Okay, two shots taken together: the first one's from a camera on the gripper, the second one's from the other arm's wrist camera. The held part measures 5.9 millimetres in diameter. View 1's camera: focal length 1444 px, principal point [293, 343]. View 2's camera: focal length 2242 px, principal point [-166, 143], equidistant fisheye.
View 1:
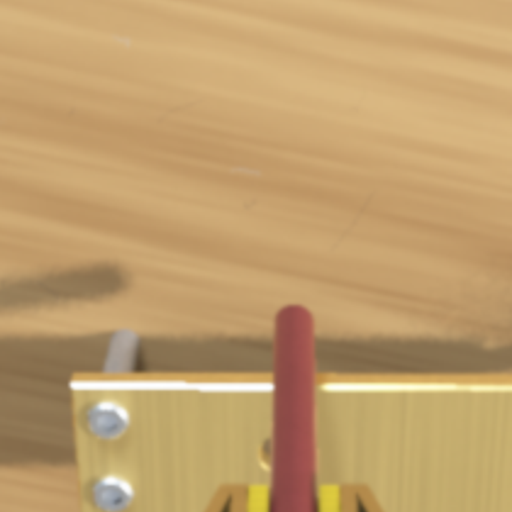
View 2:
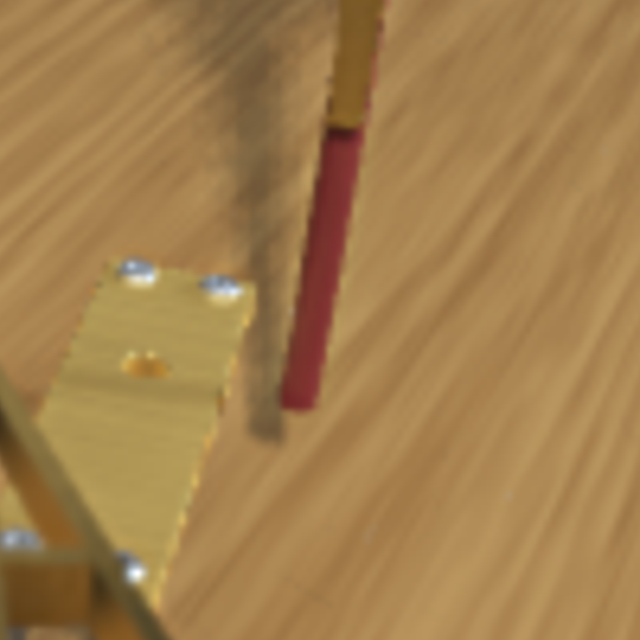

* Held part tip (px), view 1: [294, 322]
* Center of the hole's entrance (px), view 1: [280, 454]
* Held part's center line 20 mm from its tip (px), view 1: [294, 387]
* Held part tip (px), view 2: [297, 402]
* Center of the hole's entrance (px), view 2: [146, 366]
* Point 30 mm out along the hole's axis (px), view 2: [170, 185]
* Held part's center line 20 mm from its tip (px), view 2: [318, 282]
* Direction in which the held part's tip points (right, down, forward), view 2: [-0.05, 0.90, 0.43]
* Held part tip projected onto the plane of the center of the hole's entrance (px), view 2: [296, 403]
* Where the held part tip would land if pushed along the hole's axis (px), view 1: [294, 321]
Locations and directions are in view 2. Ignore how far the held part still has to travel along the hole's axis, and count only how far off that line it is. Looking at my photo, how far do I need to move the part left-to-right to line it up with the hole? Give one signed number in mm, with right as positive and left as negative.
-22.7 mm
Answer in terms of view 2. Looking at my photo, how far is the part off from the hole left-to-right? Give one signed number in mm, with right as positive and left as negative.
+22.7 mm
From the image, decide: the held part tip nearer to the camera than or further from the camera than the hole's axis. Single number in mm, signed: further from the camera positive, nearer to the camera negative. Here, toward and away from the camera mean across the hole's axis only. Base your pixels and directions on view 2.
-3.9
